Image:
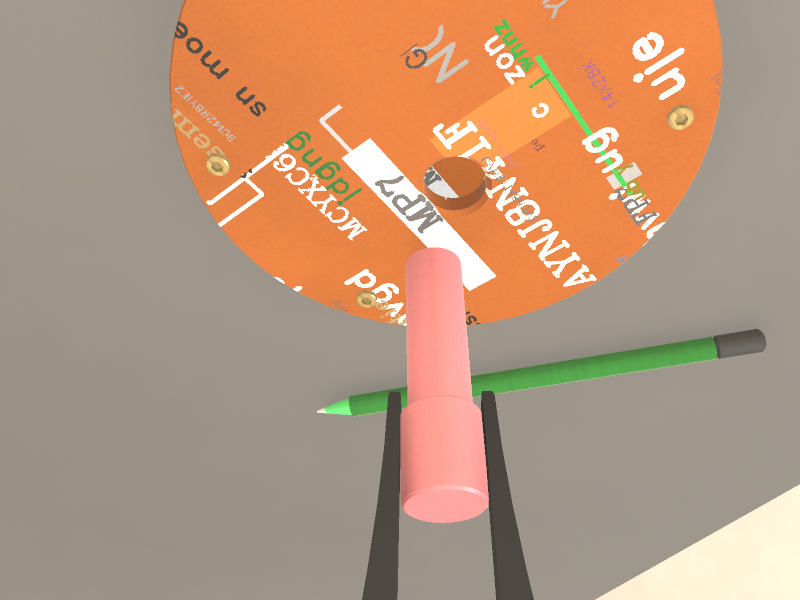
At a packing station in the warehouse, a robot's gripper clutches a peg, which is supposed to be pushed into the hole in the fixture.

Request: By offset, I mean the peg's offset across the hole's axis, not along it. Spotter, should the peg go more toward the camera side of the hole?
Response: Yes

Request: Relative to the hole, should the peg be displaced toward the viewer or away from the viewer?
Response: Toward the viewer

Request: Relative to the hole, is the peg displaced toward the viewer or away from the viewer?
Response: Away from the viewer

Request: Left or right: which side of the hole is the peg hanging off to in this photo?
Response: left

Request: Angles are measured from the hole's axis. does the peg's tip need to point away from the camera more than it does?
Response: yes

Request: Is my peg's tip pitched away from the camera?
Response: No.
